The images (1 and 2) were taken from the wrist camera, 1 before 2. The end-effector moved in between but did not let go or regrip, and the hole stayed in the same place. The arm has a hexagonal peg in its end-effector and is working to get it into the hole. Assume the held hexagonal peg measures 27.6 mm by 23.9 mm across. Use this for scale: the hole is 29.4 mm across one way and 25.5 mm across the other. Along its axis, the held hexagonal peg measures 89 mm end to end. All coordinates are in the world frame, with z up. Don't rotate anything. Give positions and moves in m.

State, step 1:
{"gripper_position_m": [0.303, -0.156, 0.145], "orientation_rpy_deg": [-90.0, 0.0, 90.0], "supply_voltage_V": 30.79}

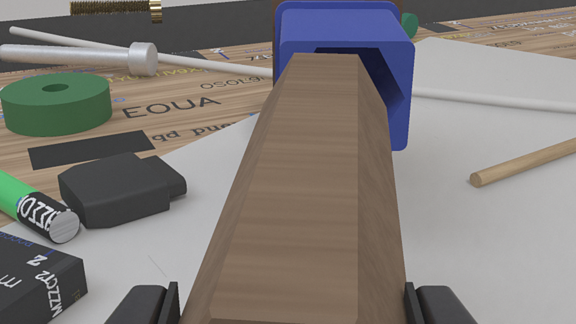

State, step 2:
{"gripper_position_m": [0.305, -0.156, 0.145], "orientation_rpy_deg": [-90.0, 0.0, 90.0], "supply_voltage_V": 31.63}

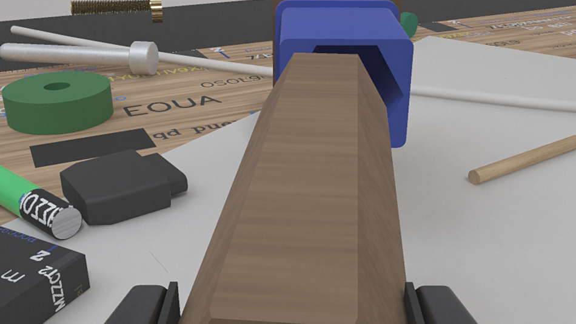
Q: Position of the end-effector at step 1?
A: [0.303, -0.156, 0.145]
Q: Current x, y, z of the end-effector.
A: [0.305, -0.156, 0.145]
